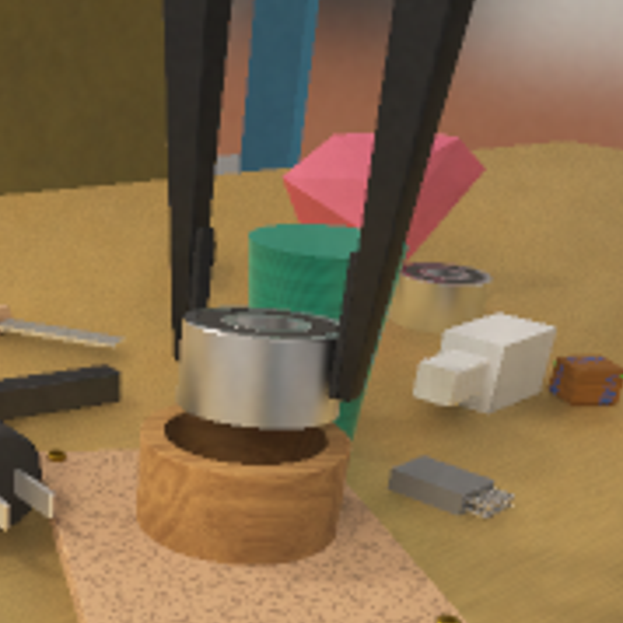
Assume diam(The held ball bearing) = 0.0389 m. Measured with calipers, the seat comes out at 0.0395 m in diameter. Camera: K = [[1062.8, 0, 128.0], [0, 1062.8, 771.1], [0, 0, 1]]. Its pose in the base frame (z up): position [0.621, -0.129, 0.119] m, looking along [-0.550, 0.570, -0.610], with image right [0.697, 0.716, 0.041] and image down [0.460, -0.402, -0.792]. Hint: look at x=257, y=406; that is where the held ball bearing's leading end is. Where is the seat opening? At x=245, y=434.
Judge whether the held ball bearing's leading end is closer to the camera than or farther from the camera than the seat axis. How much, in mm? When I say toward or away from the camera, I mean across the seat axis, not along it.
Can't tell exactly from this view: somewhere between 3.0 mm farther and 13.0 mm farther. A closer look or another angle would help.
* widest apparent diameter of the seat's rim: 164 px
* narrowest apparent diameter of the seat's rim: 58 px
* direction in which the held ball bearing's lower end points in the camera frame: [-0.06, 0.84, 0.54]
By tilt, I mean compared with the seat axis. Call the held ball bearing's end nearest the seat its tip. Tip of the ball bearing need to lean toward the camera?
No
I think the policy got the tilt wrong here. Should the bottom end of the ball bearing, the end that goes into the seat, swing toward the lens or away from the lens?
away
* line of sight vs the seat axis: 70°
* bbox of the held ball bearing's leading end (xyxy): [176, 386, 338, 428]
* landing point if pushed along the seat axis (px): x=254, y=428
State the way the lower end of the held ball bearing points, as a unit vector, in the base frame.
[0.05, -0.07, -1.00]
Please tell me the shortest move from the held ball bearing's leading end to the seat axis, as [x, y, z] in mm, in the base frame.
[1.1, -4.6, 0.0]
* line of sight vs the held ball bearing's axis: 76°
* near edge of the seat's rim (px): x=241, y=464
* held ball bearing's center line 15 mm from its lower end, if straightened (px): x=264, y=341
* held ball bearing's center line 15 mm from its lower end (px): x=264, y=340
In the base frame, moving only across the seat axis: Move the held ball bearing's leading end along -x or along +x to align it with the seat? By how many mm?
+x, 1.1 mm
